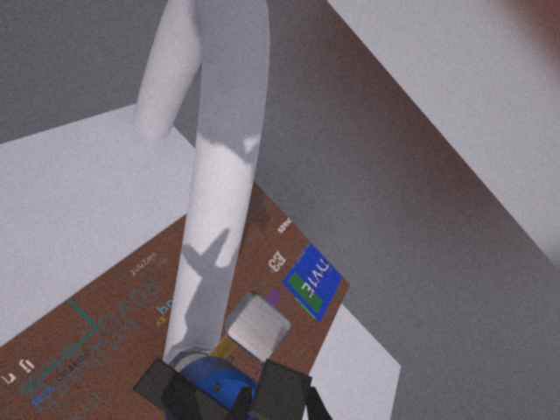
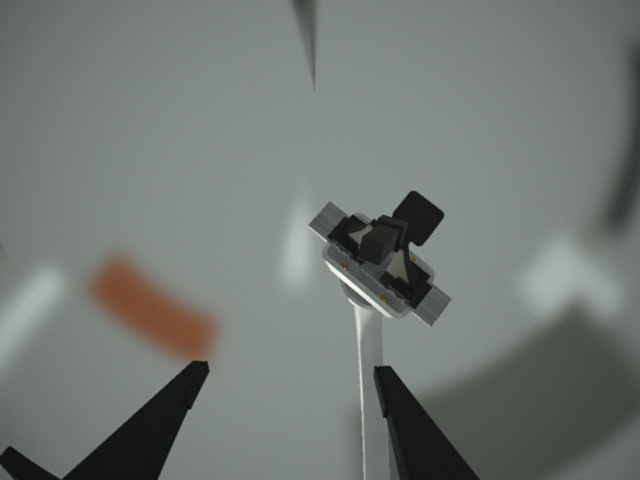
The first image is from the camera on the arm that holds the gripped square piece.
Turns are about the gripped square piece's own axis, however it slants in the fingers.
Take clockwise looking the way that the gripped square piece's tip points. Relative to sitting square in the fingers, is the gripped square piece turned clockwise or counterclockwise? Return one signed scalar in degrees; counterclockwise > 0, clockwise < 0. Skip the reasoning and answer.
-20
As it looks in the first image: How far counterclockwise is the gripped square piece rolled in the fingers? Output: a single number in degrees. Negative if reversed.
-20
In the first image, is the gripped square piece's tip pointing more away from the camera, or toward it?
Away
